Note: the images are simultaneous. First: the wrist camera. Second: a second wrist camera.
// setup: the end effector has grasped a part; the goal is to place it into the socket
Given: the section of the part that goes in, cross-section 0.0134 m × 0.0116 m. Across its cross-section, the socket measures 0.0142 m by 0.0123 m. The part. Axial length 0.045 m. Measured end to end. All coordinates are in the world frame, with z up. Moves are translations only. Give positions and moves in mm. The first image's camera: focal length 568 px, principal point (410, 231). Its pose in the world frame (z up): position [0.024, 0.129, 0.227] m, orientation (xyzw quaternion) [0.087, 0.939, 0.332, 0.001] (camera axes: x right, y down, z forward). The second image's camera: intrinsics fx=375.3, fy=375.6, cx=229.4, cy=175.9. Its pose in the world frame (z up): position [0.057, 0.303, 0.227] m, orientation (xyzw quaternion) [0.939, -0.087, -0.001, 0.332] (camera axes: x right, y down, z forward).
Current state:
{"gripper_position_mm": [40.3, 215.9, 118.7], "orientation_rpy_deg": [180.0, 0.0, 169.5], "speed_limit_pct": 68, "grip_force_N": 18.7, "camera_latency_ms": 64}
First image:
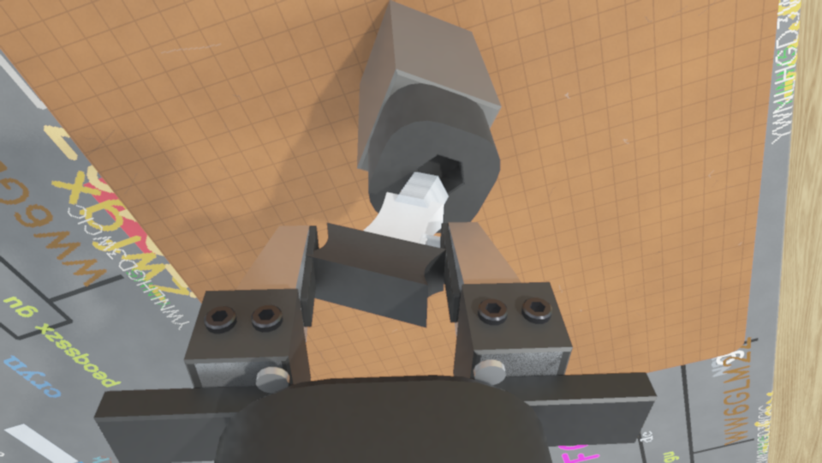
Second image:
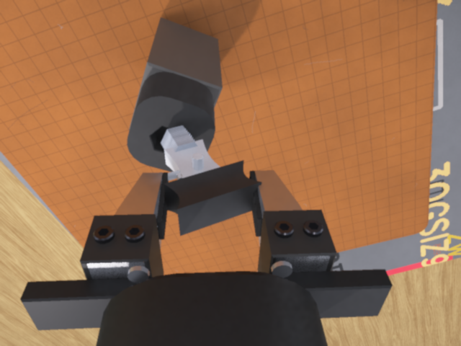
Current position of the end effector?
[40.3, 215.9, 118.7]
